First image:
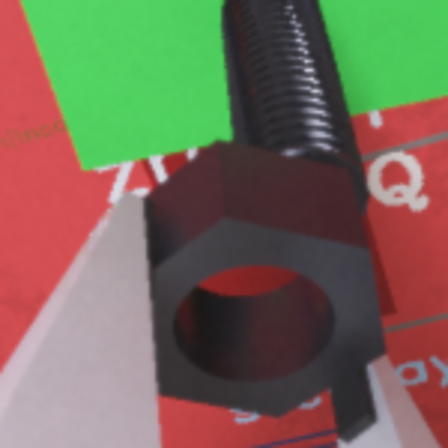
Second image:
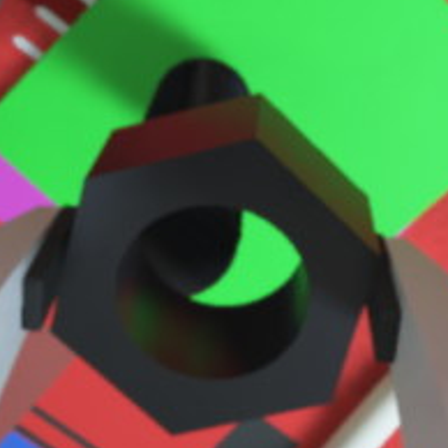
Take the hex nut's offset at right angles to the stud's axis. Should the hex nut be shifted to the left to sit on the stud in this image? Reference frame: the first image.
No
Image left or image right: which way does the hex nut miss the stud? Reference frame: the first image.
Image left
